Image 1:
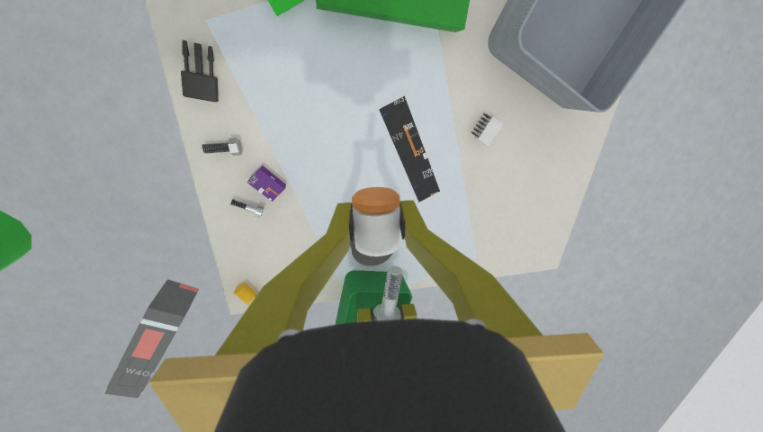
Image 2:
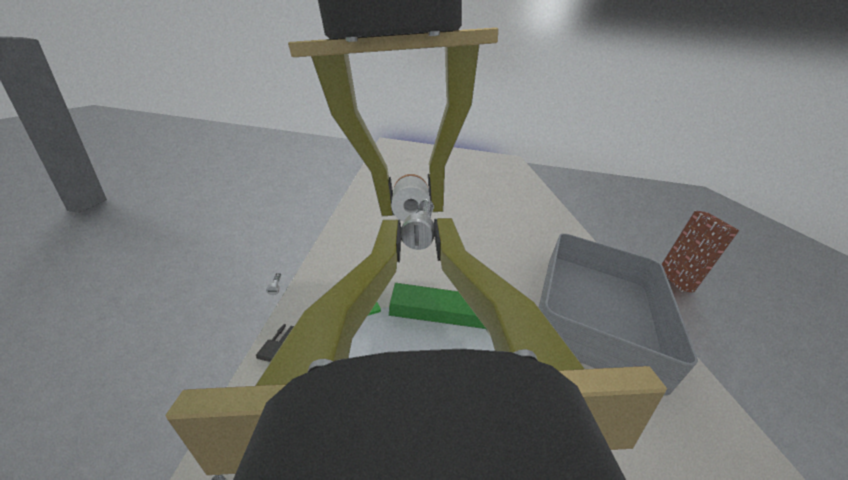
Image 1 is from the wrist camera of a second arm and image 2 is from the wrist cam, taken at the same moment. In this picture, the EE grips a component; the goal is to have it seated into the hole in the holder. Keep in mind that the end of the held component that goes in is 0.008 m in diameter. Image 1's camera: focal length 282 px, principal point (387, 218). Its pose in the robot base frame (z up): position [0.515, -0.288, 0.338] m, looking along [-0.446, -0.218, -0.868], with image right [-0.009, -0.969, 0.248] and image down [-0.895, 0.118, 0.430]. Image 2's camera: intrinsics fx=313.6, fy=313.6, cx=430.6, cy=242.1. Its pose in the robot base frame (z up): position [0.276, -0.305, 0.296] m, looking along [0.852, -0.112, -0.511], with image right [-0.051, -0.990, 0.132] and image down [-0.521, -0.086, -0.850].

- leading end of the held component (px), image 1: (395, 269)
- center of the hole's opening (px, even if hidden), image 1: (377, 244)
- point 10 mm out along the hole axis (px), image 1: (378, 261)
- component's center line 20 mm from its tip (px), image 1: (389, 301)
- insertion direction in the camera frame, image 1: [-0.02, -0.91, -0.42]
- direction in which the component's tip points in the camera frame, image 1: [0.14, -0.92, -0.38]
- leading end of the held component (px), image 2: (426, 206)
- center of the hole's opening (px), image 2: (411, 205)
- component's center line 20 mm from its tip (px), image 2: (421, 221)
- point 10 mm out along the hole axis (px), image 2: (411, 213)
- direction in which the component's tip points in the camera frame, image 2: [0.11, -0.47, 0.87]
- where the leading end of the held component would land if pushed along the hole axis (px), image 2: (425, 197)
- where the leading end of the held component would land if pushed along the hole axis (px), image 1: (395, 248)

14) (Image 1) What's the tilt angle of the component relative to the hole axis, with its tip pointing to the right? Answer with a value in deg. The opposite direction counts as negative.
9

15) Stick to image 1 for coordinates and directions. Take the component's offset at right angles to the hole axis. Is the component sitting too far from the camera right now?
No

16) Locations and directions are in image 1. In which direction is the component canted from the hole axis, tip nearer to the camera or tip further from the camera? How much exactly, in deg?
2 degrees further

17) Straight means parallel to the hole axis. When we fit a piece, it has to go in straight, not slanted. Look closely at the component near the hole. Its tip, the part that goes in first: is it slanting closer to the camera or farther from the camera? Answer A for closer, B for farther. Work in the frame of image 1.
B
